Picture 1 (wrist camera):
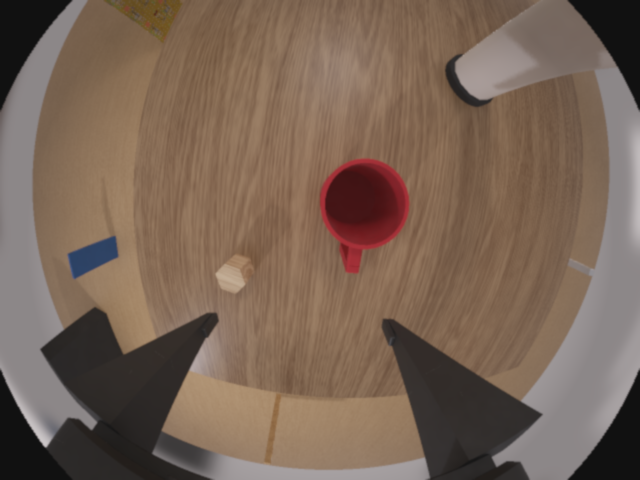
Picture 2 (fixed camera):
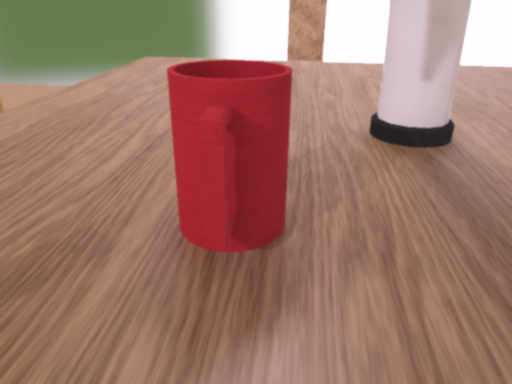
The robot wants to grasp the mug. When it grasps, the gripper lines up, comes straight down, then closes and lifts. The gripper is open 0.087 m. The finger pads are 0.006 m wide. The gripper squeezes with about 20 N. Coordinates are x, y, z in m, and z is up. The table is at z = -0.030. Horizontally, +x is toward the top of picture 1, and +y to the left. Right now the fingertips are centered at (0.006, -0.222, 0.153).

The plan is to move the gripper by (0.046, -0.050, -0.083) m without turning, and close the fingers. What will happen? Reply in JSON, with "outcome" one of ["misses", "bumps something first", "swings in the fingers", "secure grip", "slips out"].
{"outcome": "secure grip"}

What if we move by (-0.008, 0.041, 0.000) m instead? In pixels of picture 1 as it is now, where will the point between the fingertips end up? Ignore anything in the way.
(225, 330)

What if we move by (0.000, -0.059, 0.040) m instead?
(440, 372)
